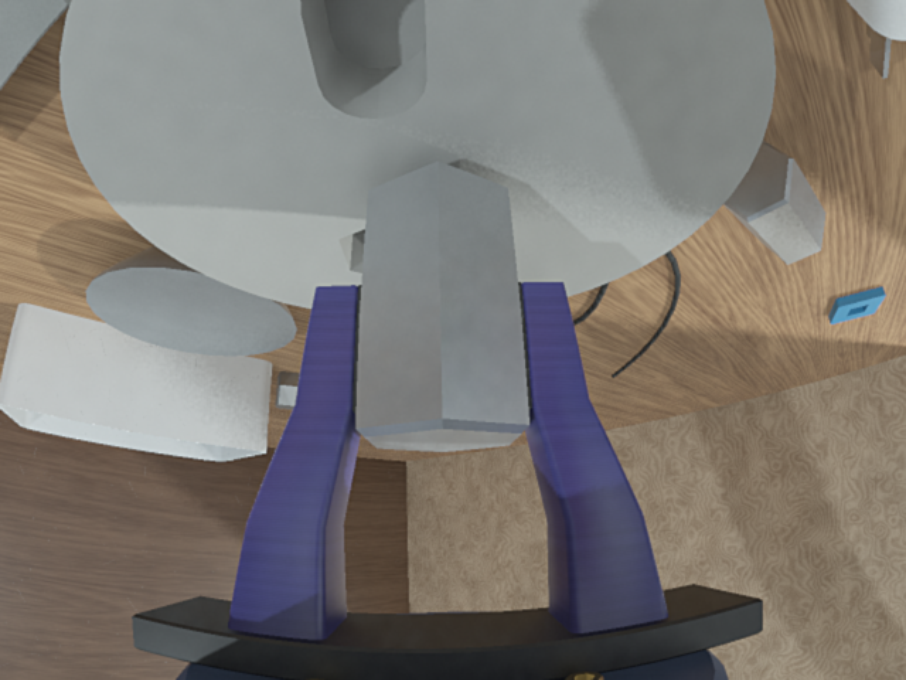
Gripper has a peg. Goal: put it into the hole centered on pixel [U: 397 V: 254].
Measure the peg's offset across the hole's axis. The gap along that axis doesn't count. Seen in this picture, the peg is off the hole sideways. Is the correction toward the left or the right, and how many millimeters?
Toward the left, 9 mm
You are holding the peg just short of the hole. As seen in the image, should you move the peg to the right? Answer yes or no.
No
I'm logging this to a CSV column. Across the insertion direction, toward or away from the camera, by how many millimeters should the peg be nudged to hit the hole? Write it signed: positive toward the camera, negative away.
-26
